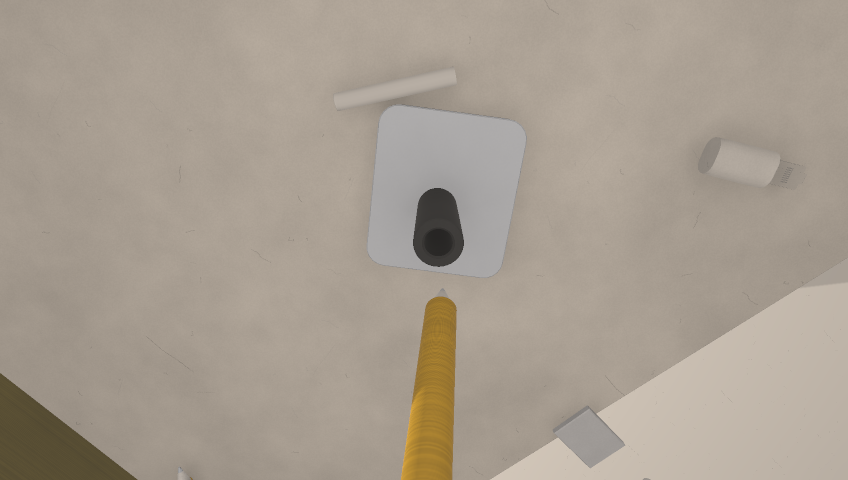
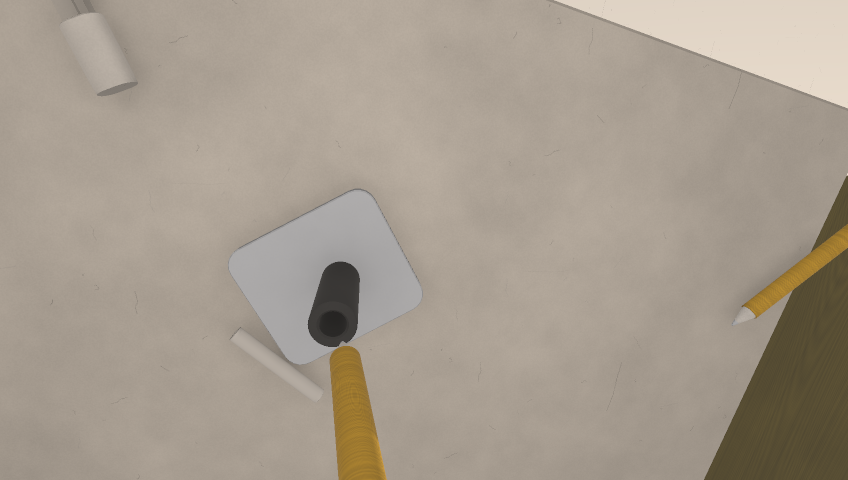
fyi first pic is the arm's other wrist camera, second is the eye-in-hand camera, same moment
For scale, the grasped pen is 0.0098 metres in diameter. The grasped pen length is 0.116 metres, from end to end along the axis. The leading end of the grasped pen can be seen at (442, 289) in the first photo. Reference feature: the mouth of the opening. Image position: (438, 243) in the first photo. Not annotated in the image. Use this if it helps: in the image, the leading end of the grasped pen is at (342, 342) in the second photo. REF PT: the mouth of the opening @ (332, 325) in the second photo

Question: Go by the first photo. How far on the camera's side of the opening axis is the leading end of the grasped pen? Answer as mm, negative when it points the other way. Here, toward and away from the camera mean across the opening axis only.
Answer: -7.5
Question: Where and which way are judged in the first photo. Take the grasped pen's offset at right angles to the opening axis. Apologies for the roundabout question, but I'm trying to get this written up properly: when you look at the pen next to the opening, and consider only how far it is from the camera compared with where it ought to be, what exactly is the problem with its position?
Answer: It's too far from the camera
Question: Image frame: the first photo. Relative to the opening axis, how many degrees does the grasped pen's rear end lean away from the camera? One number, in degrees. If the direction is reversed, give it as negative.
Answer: +5
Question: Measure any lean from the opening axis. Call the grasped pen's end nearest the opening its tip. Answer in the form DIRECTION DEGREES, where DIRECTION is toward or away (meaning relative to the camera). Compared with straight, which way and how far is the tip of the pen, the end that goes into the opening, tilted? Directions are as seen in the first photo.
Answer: toward 5
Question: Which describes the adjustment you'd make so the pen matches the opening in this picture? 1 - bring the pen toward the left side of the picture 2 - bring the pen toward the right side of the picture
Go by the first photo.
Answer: 1
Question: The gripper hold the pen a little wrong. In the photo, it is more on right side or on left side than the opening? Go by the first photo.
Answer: Right side
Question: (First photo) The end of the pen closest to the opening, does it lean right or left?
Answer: It leans right.
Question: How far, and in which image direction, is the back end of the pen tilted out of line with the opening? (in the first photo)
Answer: 4° to the left
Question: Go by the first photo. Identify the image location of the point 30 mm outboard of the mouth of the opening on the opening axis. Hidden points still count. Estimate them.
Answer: (439, 273)
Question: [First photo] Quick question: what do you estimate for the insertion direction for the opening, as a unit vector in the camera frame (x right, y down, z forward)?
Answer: [0.02, -0.31, 0.95]
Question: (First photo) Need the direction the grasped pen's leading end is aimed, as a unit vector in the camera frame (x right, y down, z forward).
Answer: [0.08, -0.40, 0.91]
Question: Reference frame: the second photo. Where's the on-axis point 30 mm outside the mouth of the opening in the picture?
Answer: (326, 361)
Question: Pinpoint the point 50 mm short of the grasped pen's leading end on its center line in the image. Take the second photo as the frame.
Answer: (355, 433)
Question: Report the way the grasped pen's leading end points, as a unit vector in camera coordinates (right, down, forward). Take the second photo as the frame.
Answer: [-0.23, -0.23, 0.95]
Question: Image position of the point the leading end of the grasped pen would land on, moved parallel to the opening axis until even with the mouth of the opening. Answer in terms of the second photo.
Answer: (346, 312)
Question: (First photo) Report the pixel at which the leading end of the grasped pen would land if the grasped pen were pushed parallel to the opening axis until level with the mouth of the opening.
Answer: (441, 261)
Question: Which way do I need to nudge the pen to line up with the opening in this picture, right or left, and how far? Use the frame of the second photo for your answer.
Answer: Left, 4.5 mm
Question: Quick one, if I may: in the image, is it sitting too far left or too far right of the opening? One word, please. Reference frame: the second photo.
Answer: right
